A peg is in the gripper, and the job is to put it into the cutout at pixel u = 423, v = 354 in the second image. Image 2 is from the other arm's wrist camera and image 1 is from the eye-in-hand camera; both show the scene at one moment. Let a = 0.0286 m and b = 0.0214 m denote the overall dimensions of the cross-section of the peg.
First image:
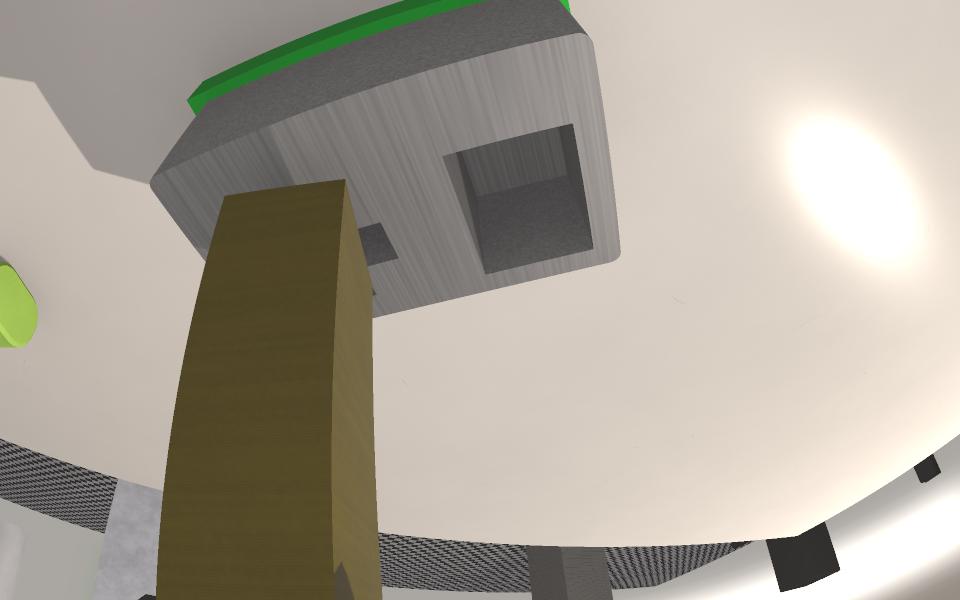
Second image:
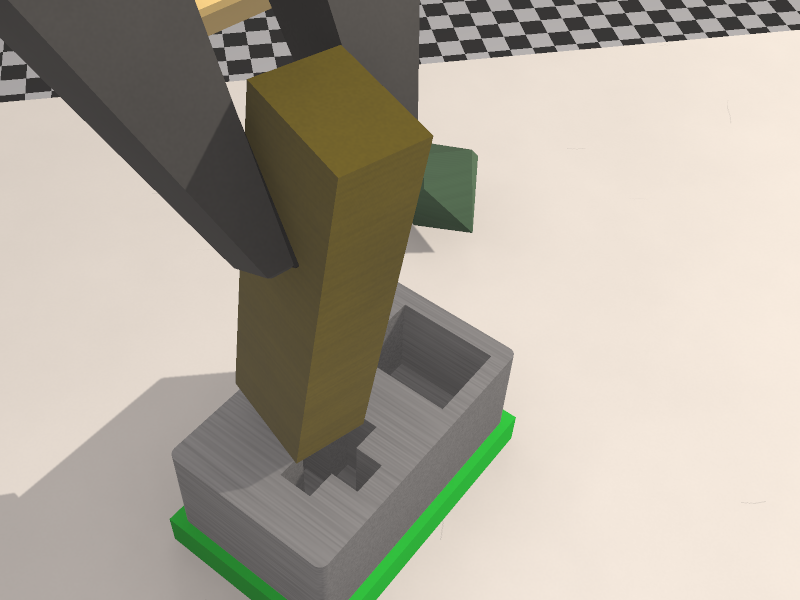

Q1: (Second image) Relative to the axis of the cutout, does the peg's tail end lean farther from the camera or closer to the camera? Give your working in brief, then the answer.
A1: If it were straight, the peg would be seen about 36° from end-on
It's seen about 31° from end-on
Its tail end leans 36 - 31 = 5° closer to the camera, so its tip points farther from the camera
So: Closer
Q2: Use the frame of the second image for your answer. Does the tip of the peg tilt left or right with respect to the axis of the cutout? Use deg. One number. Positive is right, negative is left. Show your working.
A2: Tip at [299, 403]
50 mm back along its center line: [314, 288]
If it were straight, that would be at [290, 274]
The difference has a component of 25.0 px right
At about 4.44 px/mm, that's 25.0 / 4.44 = 5.6 mm
Its tail end leans asin(5.6 / 50) = 6° that way, so its tip points left
So: -6
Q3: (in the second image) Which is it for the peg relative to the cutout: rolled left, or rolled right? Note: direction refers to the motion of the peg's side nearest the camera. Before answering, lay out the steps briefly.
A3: Across its tip, its midline runs from [265, 422] to [331, 384]
Matched to the cutout, that would run from [271, 429] to [325, 378]
So it's rolled about 14° left
So: Left
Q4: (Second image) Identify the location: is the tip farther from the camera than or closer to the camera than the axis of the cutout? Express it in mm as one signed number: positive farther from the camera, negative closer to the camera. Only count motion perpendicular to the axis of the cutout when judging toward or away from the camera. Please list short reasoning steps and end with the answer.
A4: The second image: tip at [299, 403], cutout at [423, 354]
The first image: tip at [303, 244], cutout at [525, 205]
Let g be the gap along the axis, d the offset away from the second image's camera, and s the offset to the right in the second image
s ≈ -34.0 mm
In the second image it looks -15.8 mm out along the axis: 0.62 g + 0.78 d + 0.07 s = -15.8
In the first image it looks -2.8 mm out along the axis: 0.61 g - 0.5 d + 0.61 s = -2.8
Solving: g = 9.3 mm, d = -24.6 mm
So: -24.6
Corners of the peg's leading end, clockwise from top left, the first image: [224, 195], [345, 178], [372, 286], [273, 296]
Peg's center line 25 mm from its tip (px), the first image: [291, 363]
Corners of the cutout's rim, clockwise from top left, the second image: [354, 353], [405, 304], [491, 356], [442, 409]
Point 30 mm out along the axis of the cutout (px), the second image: [429, 284]
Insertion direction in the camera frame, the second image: [-0.04, 0.66, 0.75]
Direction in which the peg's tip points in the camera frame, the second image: [-0.15, 0.60, 0.78]
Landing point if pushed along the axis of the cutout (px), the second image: [300, 423]
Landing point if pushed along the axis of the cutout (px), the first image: [312, 213]
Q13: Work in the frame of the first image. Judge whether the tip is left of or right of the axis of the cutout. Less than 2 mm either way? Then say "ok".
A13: Left
